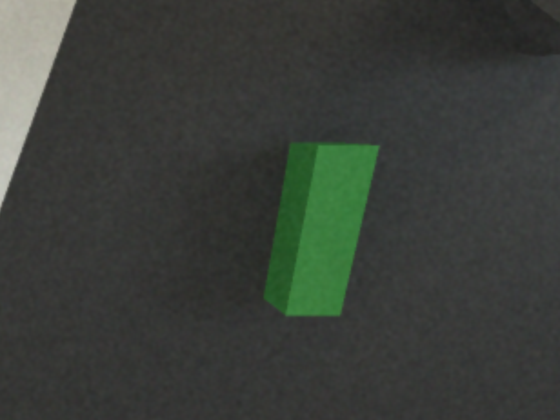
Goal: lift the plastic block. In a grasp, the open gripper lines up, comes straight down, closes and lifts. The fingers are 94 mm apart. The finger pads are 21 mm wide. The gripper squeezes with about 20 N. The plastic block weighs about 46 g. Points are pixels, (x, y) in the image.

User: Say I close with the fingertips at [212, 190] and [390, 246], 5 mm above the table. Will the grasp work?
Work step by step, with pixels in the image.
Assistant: Way in: clear.
The fingers overlap it by 22 mm from their tips.
Width at the pads: 31 mm
Once gripped, the pads press on it head-on.
Weight: about 46 g
Center of mass: [315, 229], 3 mm horizontally from the middle of where it's gripped
The pads can hold that.
Answer: Yes.
